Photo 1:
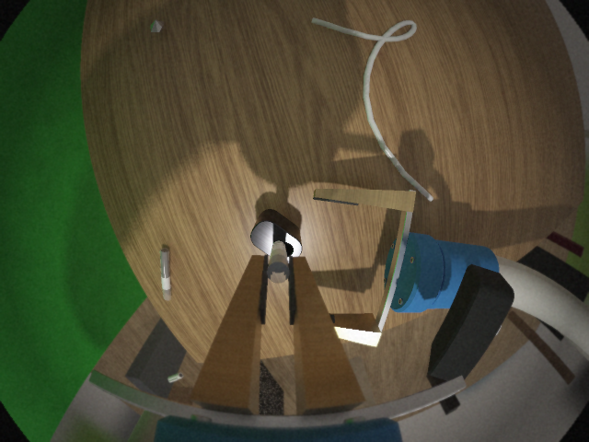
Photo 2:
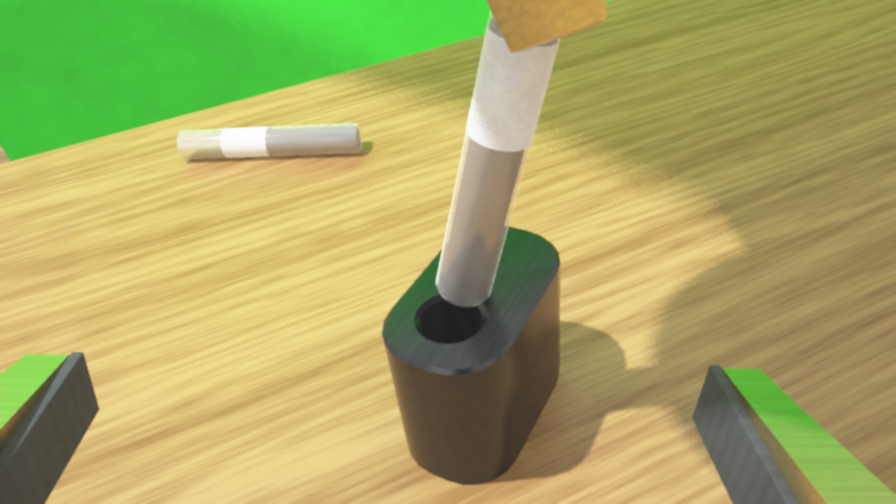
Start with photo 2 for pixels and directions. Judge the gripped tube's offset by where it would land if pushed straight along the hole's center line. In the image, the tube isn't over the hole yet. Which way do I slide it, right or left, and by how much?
Left, 2.8 mm
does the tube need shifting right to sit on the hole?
no
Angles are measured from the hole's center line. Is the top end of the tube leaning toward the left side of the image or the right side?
Right side
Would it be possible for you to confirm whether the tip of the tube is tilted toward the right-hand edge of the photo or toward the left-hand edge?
It is tilted toward the left-hand edge.
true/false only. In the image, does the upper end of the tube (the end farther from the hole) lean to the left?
false
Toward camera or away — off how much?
4.9 mm away from the camera.
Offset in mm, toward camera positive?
-4.9 mm
